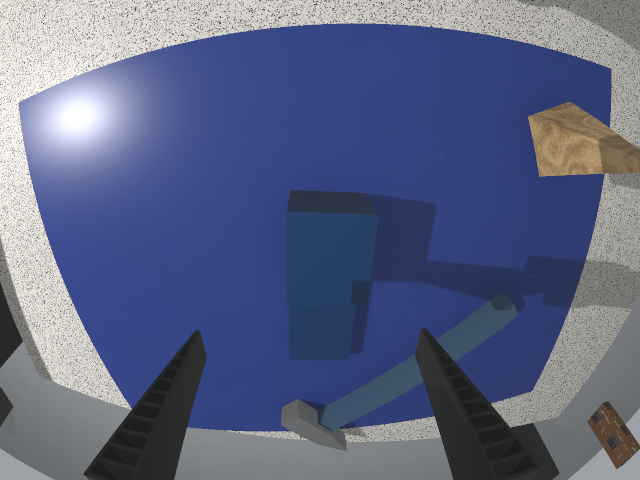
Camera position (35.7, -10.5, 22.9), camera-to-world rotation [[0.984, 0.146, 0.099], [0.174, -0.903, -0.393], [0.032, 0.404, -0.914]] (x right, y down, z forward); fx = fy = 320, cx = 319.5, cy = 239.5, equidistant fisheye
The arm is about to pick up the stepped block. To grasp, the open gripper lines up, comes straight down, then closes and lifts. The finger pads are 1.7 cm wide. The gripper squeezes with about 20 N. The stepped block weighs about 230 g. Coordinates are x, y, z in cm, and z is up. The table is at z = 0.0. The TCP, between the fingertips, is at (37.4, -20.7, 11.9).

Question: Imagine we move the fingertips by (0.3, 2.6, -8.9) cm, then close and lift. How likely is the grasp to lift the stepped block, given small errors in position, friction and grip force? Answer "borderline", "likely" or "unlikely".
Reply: likely

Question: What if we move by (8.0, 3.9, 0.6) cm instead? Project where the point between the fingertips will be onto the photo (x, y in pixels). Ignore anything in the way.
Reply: (496, 302)

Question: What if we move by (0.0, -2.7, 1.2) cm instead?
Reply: (302, 401)

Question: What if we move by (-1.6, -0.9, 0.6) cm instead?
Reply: (273, 365)

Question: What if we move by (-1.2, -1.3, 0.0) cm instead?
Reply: (281, 363)
